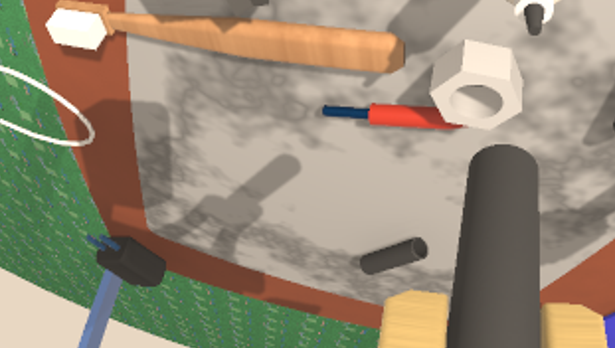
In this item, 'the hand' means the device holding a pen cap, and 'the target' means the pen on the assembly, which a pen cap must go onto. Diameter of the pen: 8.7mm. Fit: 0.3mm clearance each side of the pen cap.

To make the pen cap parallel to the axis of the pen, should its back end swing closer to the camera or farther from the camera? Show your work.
If it were straight, the pen cap would be seen about 57° from end-on
It's seen about 41° from end-on
Its back end leans 57 - 41 = 16° closer to the camera, so its leading end points farther from the camera
=> farther
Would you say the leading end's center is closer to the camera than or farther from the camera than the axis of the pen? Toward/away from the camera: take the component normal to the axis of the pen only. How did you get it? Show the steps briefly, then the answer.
Leading end at (503, 170), pen at (534, 31)
Gap along the axis ≈ 29.7 mm
Pushed straight on, it lands at (507, 45)
Its miss has a component of 14.6 px farther from the camera
Scale that way ≈ 3.63 px/mm
Offset = 14.6 / 3.63 = 4.0 mm
=> farther
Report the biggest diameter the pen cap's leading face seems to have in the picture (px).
70
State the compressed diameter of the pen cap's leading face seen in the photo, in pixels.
52
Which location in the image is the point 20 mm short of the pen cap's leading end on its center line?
(498, 260)
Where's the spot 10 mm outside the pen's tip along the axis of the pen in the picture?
(535, 68)
